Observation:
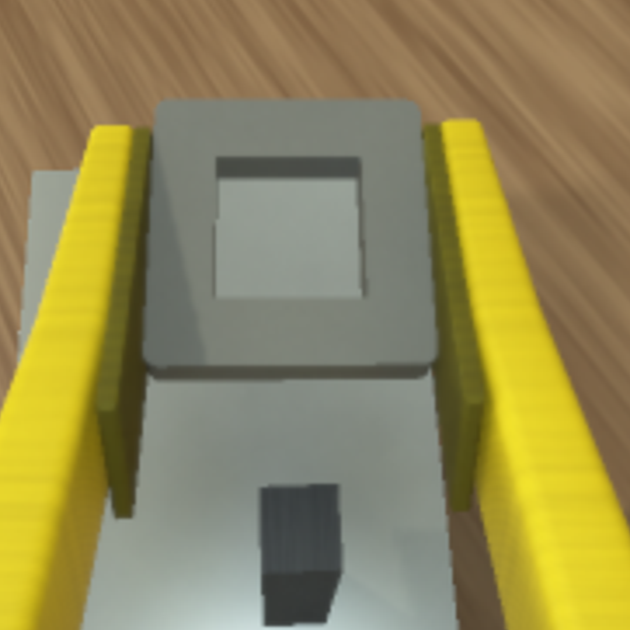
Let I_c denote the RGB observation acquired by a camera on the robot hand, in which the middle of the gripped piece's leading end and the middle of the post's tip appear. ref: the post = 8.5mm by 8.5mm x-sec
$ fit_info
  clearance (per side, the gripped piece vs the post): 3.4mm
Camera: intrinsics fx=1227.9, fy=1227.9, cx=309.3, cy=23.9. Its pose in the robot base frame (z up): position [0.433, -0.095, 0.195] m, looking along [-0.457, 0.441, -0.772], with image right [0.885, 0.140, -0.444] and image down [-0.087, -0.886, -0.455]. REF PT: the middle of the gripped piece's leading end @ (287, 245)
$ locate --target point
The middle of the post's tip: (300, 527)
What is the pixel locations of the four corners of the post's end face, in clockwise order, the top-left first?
(258, 486), (338, 483), (343, 569), (260, 573)
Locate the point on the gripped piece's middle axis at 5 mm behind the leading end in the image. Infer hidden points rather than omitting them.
(289, 228)
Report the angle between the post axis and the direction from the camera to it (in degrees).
10
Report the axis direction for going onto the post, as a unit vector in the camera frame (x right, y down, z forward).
[-0.03, 0.53, 0.85]
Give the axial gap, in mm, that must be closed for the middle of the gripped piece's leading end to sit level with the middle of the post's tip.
Can't tell exactly from nearly end-on: roughly 3 to 18 mm. A look from the side would help.
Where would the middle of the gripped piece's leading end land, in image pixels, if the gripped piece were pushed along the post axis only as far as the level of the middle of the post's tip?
(286, 286)
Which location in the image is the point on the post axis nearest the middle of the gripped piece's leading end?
(303, 503)
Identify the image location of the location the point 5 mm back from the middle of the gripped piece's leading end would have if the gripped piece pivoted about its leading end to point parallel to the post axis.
(288, 227)
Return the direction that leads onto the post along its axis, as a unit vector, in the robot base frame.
[-0.46, -0.10, -0.88]
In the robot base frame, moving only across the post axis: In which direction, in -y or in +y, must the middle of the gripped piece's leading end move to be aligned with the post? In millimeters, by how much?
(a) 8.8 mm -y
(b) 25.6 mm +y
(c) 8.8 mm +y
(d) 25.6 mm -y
d
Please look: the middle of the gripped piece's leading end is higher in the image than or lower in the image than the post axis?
Higher
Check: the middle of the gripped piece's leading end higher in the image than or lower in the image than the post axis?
Higher
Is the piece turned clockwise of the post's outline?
Yes.
